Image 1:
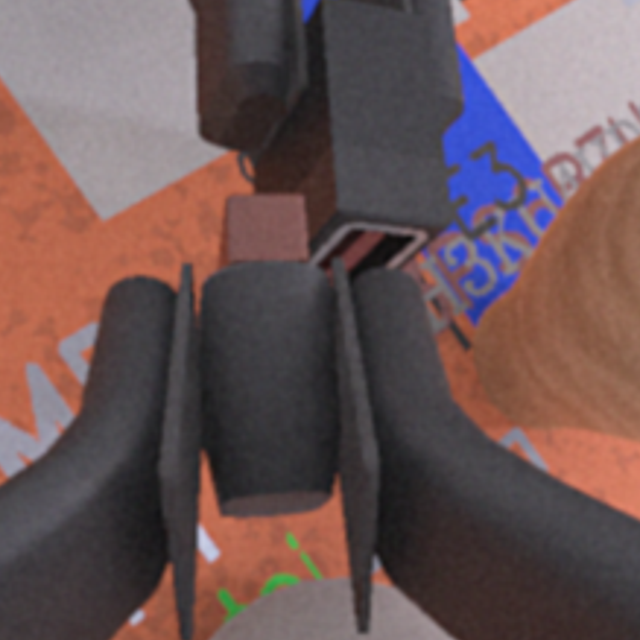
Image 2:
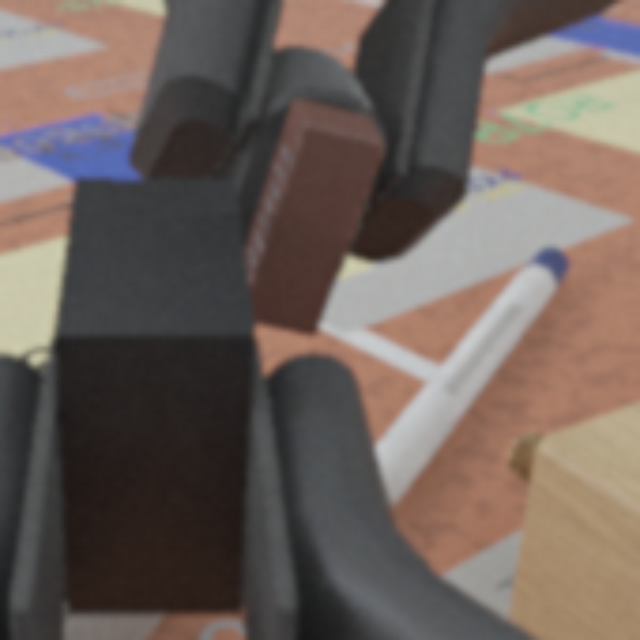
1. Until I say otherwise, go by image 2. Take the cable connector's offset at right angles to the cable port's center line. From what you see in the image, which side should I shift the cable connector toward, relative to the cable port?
The left
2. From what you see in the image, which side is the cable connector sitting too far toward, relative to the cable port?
The right
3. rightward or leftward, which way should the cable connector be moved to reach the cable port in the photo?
leftward
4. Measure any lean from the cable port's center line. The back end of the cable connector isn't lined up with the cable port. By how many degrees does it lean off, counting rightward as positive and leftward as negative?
-2.1°
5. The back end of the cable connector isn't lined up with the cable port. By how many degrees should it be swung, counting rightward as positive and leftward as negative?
+2.1°
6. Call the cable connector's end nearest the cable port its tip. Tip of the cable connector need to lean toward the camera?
No
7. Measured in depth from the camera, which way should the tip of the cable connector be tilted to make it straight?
Away from the camera
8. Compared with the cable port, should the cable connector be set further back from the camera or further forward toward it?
Further back
